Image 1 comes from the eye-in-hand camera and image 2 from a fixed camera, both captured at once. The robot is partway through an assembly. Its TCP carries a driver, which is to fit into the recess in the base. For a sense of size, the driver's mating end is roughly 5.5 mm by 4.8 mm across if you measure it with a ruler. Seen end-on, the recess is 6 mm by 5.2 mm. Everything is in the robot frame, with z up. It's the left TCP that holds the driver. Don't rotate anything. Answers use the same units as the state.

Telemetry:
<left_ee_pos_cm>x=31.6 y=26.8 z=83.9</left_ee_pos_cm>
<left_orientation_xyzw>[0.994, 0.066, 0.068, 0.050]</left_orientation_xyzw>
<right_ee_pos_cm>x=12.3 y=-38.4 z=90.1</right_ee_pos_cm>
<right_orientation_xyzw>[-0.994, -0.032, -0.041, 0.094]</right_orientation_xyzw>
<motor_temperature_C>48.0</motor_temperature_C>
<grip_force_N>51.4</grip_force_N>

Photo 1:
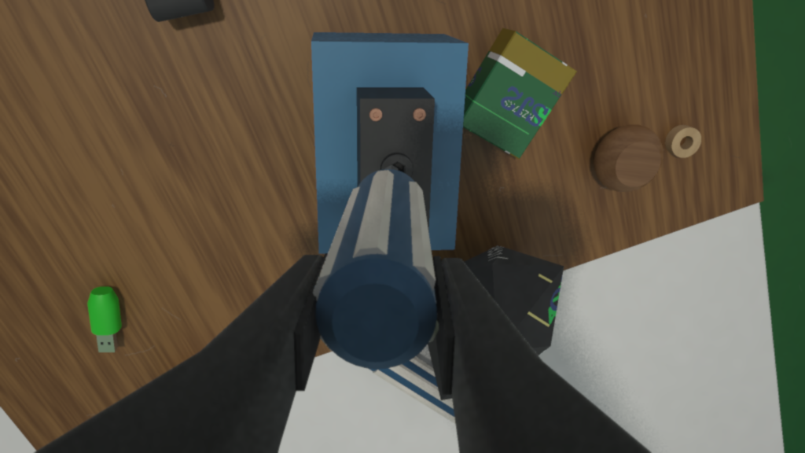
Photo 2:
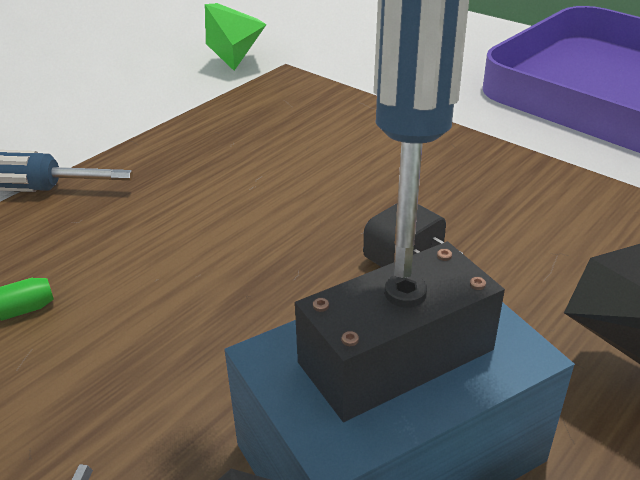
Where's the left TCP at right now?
x=31.6 y=26.8 z=83.9

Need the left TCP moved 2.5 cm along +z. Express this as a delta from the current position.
x=0.0 y=0.0 z=2.5
